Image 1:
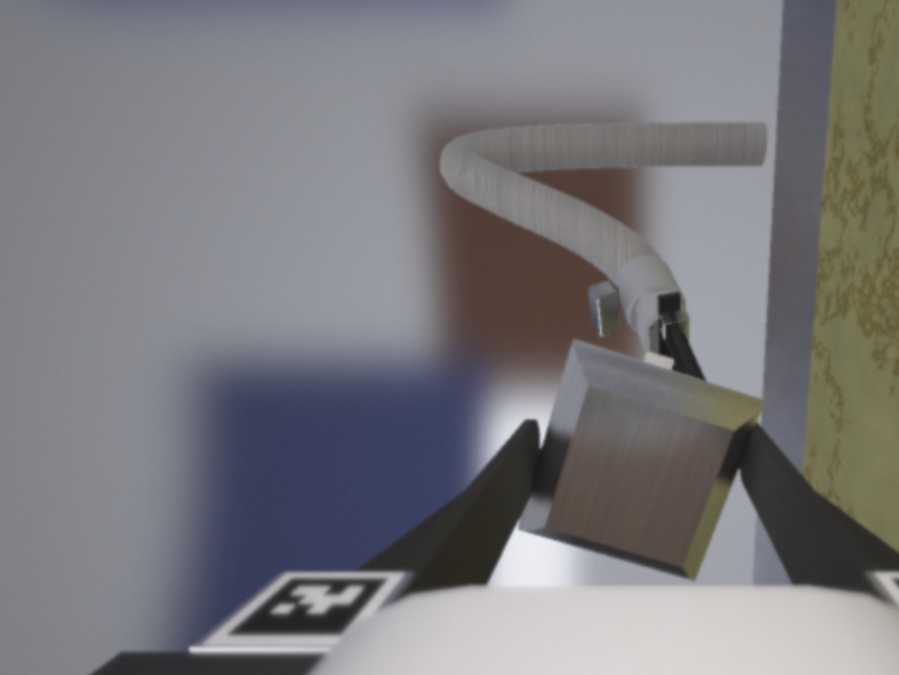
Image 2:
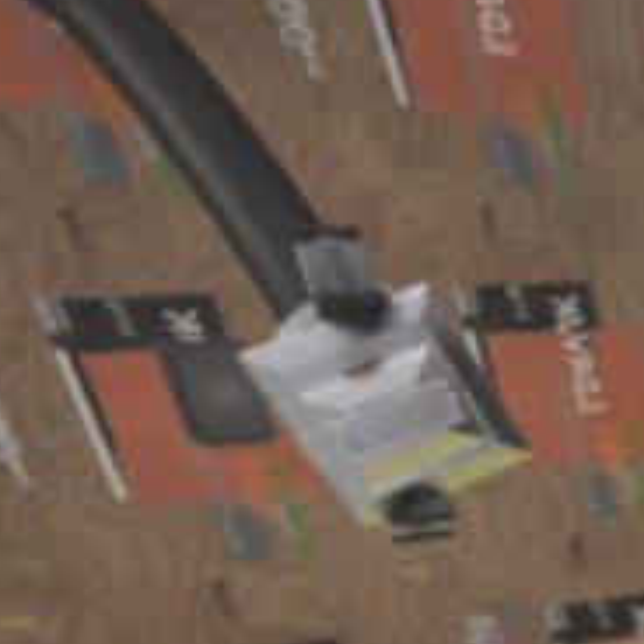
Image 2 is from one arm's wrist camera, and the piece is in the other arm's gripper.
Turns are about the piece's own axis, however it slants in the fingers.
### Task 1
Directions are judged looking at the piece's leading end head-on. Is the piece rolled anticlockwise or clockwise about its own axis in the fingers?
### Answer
Anticlockwise
